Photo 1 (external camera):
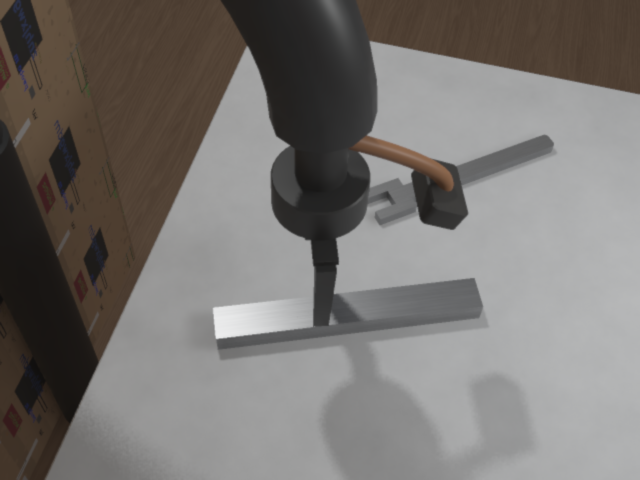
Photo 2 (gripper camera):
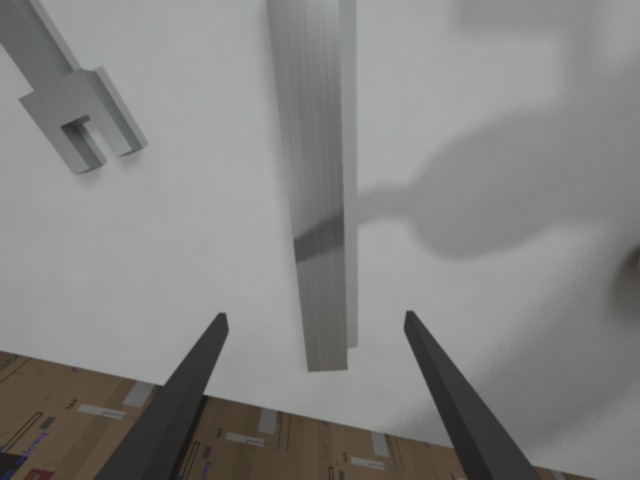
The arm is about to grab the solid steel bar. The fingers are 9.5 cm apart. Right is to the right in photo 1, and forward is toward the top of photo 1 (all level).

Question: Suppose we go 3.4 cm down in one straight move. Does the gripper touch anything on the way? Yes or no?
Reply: No
